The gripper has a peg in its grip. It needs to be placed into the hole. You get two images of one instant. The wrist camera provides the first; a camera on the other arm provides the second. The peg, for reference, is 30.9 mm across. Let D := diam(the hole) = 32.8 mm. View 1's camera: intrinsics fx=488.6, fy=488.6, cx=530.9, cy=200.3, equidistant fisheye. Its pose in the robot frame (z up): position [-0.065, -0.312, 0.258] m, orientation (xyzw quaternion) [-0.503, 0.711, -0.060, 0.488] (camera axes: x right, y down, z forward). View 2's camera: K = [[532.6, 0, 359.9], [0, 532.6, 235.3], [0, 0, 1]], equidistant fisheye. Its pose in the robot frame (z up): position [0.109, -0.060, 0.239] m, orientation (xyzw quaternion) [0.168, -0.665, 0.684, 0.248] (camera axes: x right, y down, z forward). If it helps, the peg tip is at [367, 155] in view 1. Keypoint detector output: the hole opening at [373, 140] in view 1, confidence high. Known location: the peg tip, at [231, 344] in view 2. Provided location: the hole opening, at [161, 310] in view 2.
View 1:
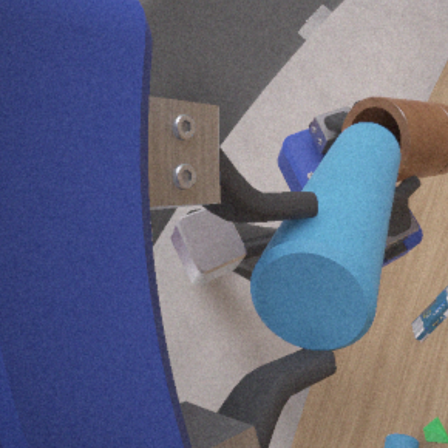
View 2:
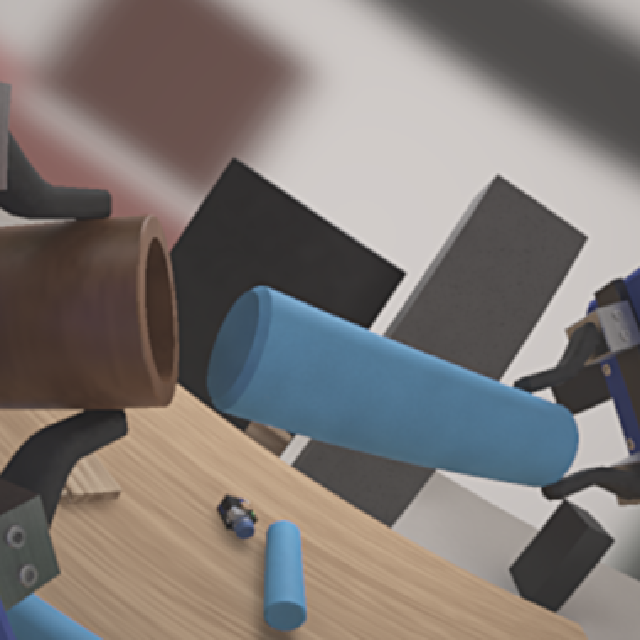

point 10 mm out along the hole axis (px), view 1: [360, 141]
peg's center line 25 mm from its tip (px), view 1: [359, 172]
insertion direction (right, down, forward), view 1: [0.32, -0.12, 0.94]
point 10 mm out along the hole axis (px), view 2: [204, 307]
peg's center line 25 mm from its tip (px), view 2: [321, 377]
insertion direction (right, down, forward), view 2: [-0.98, 0.07, -0.19]
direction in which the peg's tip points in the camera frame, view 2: [-0.80, -0.41, -0.44]
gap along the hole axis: 15.0 mm
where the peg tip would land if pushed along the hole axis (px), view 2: [168, 348]
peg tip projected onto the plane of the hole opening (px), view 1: [386, 153]
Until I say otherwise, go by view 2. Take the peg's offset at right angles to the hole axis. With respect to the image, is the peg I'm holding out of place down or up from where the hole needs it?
down
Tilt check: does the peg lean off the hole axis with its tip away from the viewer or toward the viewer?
toward
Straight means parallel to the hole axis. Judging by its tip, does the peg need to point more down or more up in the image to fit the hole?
down
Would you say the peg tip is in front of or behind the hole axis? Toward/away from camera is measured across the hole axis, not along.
behind
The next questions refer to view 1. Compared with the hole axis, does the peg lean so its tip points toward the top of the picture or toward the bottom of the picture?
up
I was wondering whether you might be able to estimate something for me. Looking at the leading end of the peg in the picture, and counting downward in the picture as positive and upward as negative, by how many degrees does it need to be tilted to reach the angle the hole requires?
+15.2°
